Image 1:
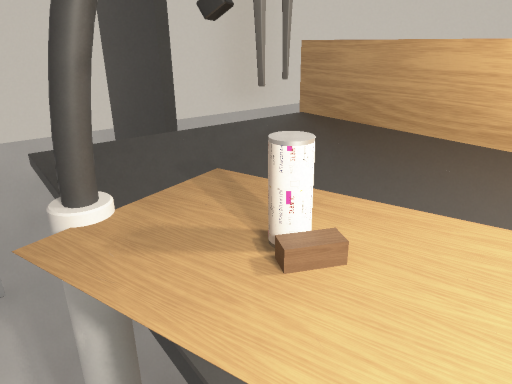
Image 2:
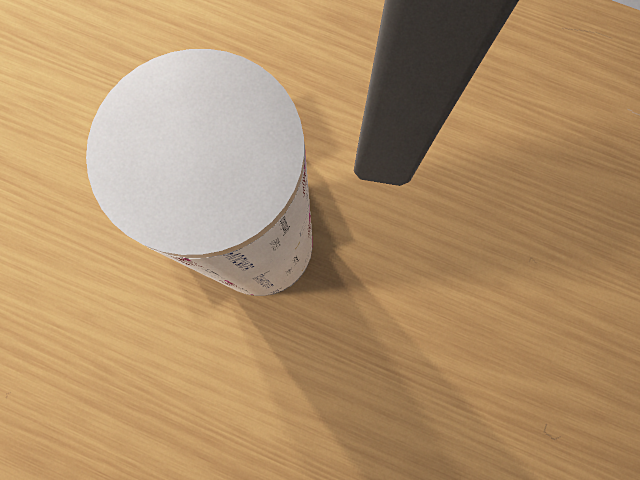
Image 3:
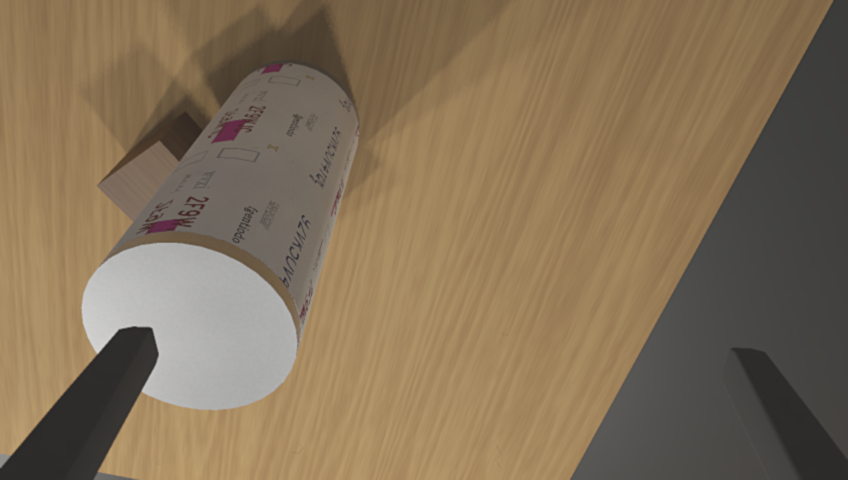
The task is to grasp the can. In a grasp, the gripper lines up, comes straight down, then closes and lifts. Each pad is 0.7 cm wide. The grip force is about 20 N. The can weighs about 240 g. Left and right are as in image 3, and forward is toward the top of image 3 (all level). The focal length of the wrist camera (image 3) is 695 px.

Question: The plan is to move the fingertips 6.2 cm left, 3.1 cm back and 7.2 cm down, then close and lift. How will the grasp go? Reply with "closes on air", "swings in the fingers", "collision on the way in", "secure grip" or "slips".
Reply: secure grip

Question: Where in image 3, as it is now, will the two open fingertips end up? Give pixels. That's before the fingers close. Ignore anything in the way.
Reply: (49, 247) and (370, 257)
